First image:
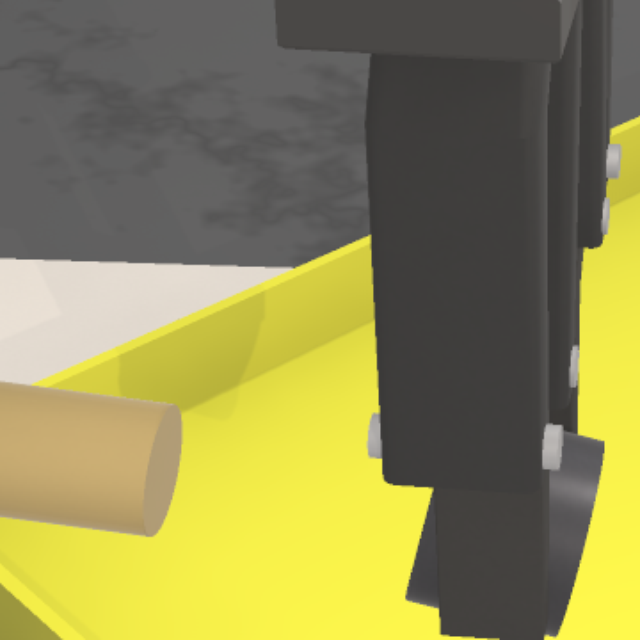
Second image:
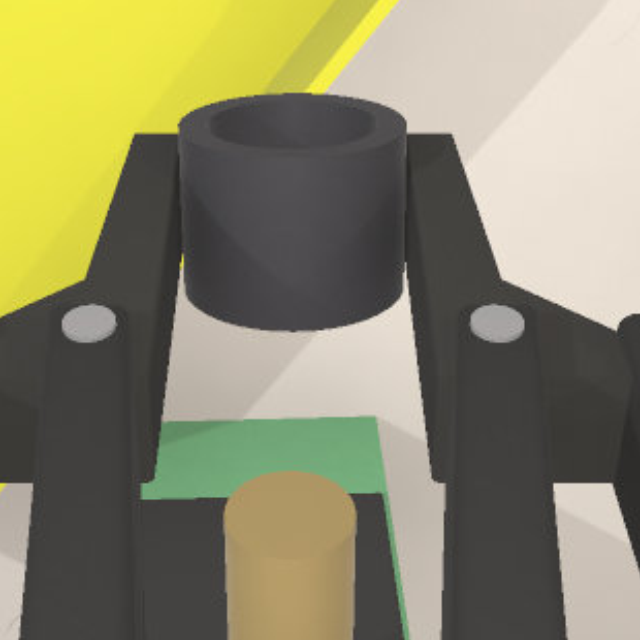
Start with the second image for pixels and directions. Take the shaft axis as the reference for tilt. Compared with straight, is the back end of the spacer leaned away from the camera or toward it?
Away from the camera

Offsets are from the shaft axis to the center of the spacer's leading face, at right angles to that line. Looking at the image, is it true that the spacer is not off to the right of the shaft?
No

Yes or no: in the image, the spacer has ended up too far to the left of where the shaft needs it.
No

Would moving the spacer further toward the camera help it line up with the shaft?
No
